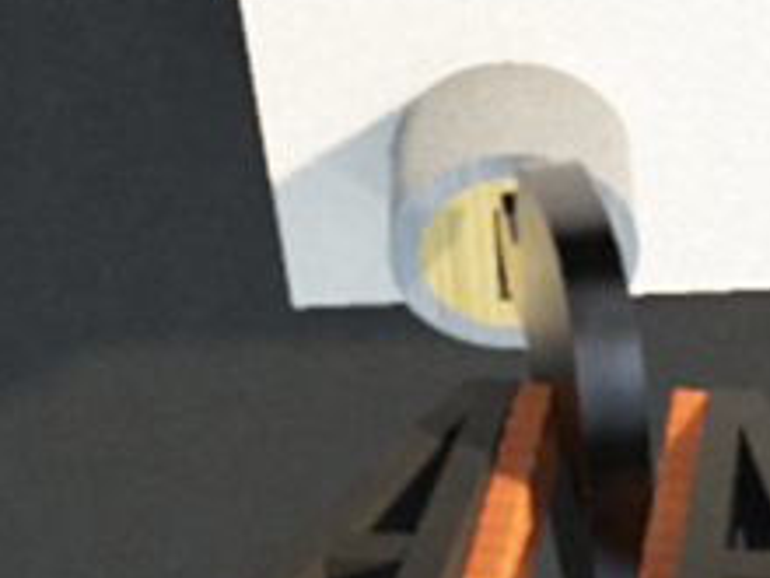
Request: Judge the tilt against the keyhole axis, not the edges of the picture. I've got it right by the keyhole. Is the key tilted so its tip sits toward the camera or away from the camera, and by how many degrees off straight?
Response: Tip away from the camera, 19°
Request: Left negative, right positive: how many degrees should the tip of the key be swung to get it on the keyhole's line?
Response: 6°
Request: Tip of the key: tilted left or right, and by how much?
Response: Left by 6°
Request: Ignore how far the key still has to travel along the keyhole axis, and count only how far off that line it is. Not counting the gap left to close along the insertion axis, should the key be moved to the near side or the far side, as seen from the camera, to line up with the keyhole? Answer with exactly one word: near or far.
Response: far
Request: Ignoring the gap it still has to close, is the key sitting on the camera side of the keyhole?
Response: Yes
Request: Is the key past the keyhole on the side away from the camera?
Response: No
